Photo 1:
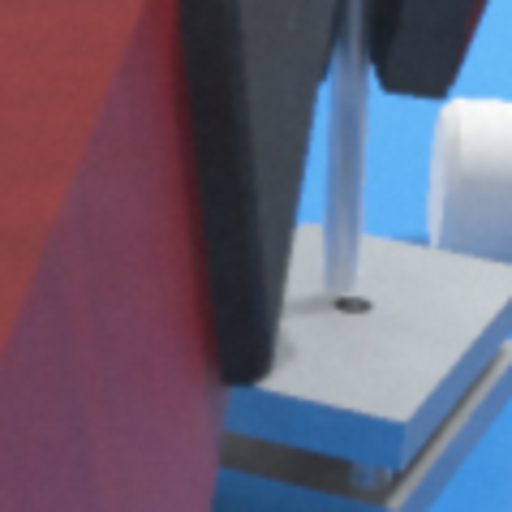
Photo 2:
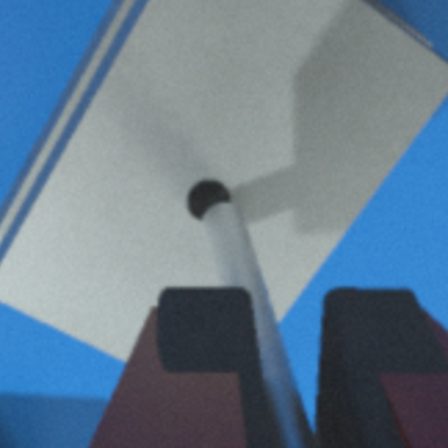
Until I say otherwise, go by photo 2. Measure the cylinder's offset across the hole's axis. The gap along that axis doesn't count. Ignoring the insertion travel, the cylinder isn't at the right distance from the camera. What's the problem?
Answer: It's too far from the camera.
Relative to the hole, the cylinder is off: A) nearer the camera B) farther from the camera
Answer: B
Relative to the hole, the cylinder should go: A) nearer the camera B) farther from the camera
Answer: A
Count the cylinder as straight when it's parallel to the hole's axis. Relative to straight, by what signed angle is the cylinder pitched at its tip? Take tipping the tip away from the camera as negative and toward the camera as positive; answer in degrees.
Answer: +7°
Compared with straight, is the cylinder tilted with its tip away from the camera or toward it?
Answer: It's tilted with its tip toward the camera.
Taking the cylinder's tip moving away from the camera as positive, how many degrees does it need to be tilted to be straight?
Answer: 7°
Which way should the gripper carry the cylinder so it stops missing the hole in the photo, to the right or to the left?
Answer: It should carry it to the left.
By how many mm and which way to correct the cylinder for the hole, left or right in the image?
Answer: 1 mm left
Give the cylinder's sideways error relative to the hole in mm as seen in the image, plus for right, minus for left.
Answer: +1 mm
